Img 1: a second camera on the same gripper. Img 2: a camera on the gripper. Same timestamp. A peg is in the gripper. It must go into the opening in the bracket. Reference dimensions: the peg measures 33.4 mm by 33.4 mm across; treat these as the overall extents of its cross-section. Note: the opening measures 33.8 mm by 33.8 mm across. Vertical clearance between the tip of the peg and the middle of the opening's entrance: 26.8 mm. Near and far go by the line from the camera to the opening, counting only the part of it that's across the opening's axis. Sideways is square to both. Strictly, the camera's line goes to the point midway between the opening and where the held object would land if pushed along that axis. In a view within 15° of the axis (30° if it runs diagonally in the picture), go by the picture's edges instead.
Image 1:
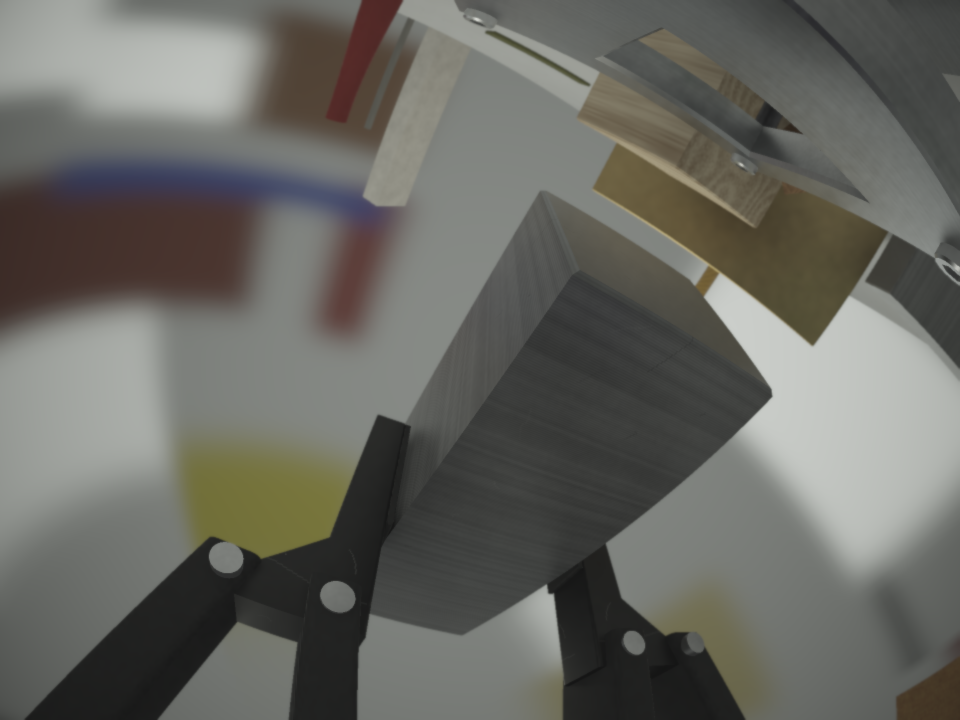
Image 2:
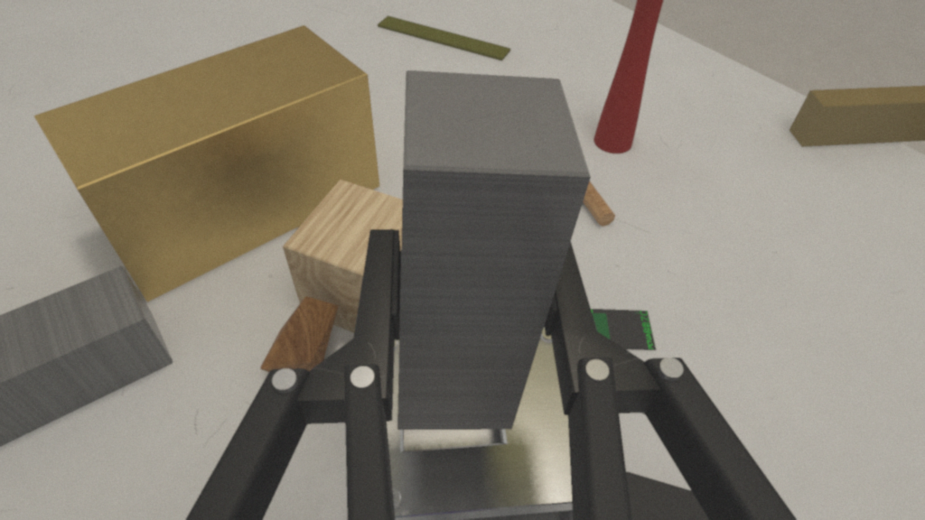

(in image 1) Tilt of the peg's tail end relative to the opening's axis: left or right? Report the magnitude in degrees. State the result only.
4.5 deg left
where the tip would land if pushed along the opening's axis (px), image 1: (746, 114)
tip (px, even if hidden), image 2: (452, 380)
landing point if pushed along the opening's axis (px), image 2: (451, 420)
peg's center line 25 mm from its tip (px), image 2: (459, 332)
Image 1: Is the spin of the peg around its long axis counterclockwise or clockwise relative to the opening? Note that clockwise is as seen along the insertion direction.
clockwise
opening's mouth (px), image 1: (721, 111)
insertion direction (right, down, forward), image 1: [0.39, -0.76, -0.51]
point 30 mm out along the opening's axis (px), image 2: (450, 353)
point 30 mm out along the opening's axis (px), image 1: (628, 273)
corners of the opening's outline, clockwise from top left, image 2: (401, 361), (491, 355), (504, 441), (403, 449)
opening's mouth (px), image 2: (450, 399)
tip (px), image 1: (653, 275)
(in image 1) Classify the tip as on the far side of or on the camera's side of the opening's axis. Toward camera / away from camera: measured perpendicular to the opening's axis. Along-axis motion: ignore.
camera's side
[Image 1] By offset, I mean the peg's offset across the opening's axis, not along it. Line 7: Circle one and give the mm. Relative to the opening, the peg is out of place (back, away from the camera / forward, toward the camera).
Forward, toward the camera, 7.0 mm
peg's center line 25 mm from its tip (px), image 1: (559, 396)
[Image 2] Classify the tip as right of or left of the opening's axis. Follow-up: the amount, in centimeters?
0.07 cm right
